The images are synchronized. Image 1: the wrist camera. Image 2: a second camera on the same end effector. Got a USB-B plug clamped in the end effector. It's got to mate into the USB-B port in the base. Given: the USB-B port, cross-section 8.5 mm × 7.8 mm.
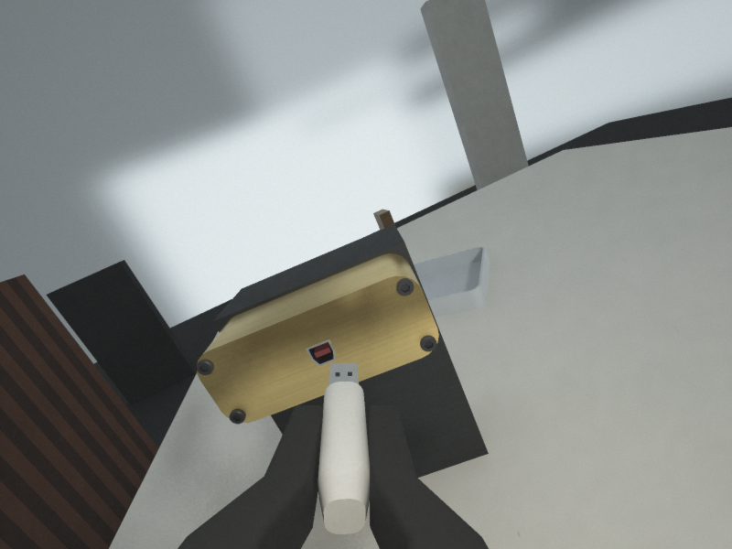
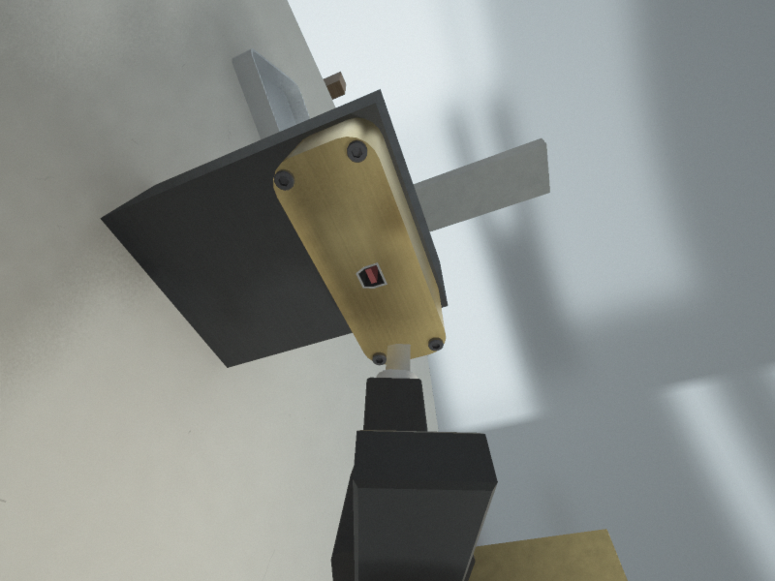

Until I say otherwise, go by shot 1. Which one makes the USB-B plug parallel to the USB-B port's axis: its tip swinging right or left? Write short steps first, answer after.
Tip at [344, 373]
30 mm back along its center line: [344, 453]
If it were straight, that would be at [339, 450]
The difference has a component of 5.3 px right
At about 4.45 px/mm, that's 5.3 / 4.45 = 1.2 mm
Its back end leans asin(1.2 / 30) = 2° that way, so its tip points left
Answer: Right
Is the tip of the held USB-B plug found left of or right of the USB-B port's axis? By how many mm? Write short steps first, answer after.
Tip at [344, 373], USB-B port at [322, 353]
Gap along the axis ≈ 29.8 mm
Pushed straight in, it lands at [346, 328]
Its miss has a component of 21.0 px right
Scale that way ≈ 2.58 px/mm
Offset = 21.0 / 2.58 = 8.1 mm
Answer: Right, 8.1 mm
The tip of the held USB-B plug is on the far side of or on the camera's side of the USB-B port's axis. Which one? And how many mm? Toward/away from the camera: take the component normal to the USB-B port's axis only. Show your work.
Shot 1: tip at [344, 373], USB-B port at [322, 353]
Shot 2: tip at [398, 352], USB-B port at [370, 277]
Let g be the gap along the axis, d the offset away from shot 1's camera, and s the offset to the right in shot 1
s ≈ 8.1 mm
In shot 1 it looks 4.7 mm out along the axis: 0.52 g + 0.86 d - 0.05 s = 4.7
In shot 2 it looks 11.7 mm across the axis (right is positive): -1.0 d - 0.05 s = 11.7
Solving: g = 29.8 mm, d = -12.1 mm
Answer: Camera's side, 12.1 mm
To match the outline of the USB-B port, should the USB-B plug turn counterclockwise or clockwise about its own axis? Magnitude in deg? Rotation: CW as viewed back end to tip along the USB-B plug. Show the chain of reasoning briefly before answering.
Across its tip, its midline runs from [330, 373] to [357, 372]
Matched to the USB-B port, that would run from [332, 377] to [356, 368]
So it's rolled about 23° clockwise
Answer: Counterclockwise, 23°
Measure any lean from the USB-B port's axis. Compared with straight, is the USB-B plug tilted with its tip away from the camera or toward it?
It's tilted with its tip toward the camera.
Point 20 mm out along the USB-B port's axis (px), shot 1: [317, 384]
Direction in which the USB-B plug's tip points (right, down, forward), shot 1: [-0.06, -0.34, 0.94]
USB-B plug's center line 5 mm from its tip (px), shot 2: [397, 363]
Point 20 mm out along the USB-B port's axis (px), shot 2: [367, 308]
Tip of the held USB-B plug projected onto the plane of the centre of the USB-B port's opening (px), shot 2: [398, 299]
